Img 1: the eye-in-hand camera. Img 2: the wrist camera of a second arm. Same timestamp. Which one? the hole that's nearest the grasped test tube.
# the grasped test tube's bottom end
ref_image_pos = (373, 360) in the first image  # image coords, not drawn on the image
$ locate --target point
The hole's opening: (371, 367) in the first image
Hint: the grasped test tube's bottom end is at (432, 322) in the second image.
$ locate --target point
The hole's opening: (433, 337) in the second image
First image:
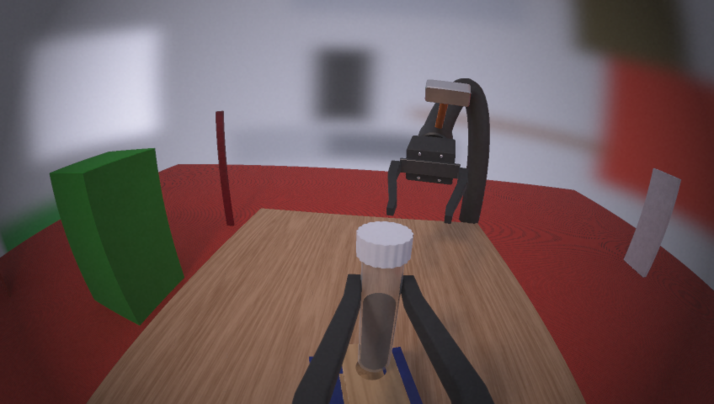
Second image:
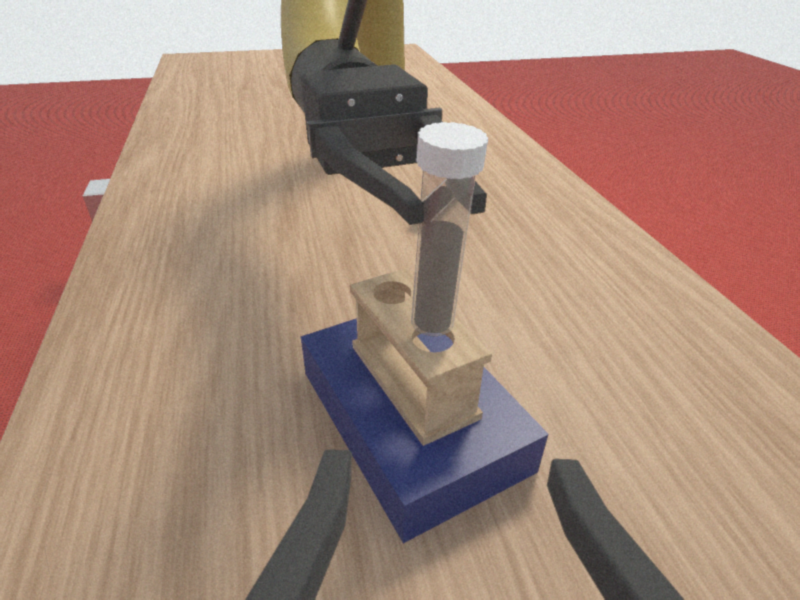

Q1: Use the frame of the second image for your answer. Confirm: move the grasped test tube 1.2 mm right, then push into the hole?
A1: No. Swing the grasped test tube's tail end 2° left, pivoting on its tip. Then make that move, and push it straight in.
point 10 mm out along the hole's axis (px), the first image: (372, 361)
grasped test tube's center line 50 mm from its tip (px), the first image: (378, 319)
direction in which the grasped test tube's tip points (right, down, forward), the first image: [-0.02, 0.95, 0.32]
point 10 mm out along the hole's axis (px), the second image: (434, 325)
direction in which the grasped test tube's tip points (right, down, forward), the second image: [-0.05, 0.78, 0.63]
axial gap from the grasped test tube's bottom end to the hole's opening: 12.1 mm
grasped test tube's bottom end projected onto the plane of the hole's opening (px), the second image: (431, 337)
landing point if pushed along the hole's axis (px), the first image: (372, 367)
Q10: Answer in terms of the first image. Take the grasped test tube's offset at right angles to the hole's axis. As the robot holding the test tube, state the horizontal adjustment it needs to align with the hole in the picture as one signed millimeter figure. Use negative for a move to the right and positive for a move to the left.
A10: +1.2 mm
